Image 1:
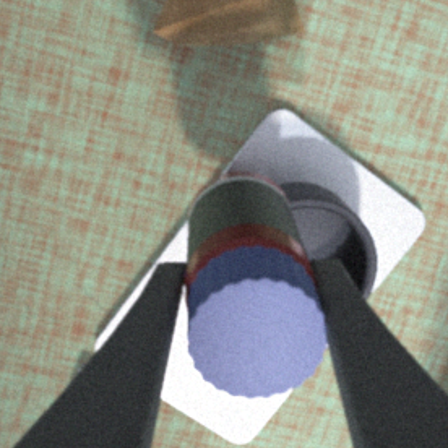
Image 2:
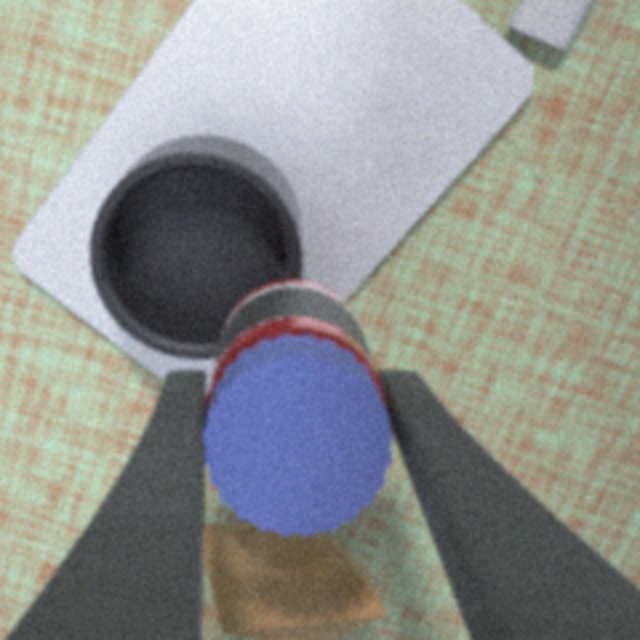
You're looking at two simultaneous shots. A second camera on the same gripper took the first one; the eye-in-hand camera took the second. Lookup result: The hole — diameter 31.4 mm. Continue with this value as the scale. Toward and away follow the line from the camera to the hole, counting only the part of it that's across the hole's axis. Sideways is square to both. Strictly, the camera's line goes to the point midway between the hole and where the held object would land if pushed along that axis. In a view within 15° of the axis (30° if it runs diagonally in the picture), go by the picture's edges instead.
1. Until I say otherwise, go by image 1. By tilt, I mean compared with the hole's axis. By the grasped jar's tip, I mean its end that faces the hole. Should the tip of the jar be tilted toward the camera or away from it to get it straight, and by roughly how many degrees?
Away from the camera, 6°
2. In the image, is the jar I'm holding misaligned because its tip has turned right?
Yes
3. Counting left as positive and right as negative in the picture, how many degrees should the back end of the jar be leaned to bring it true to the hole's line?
-4°
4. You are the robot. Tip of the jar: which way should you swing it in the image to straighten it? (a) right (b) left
b
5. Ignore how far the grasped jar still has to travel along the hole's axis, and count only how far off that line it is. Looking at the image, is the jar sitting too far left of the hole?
Yes
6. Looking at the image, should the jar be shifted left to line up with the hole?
No
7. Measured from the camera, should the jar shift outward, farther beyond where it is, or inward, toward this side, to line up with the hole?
Outward
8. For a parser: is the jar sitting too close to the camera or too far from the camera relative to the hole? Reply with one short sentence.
It is too close to the camera.
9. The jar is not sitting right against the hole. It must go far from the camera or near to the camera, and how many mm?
Far from the camera, by 20.1 mm.
